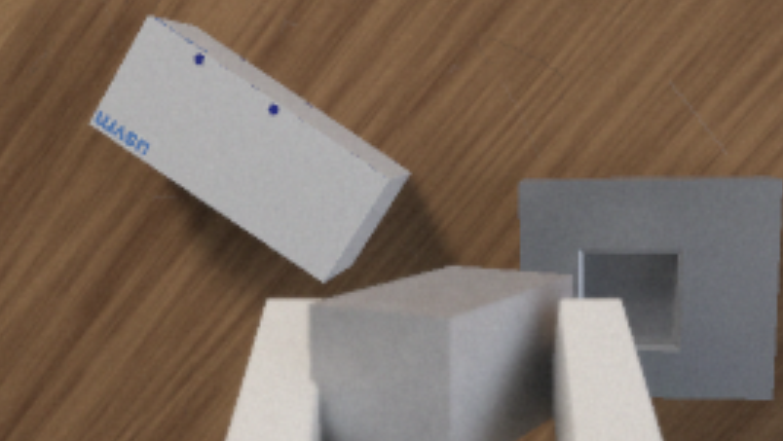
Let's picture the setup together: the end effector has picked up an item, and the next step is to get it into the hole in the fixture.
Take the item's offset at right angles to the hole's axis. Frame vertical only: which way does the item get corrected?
Toward the bottom

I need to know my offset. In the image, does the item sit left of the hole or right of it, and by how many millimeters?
Left of it, 19 mm

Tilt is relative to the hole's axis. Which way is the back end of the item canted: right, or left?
It's canted left.

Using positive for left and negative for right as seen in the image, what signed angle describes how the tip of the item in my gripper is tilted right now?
-21.0°
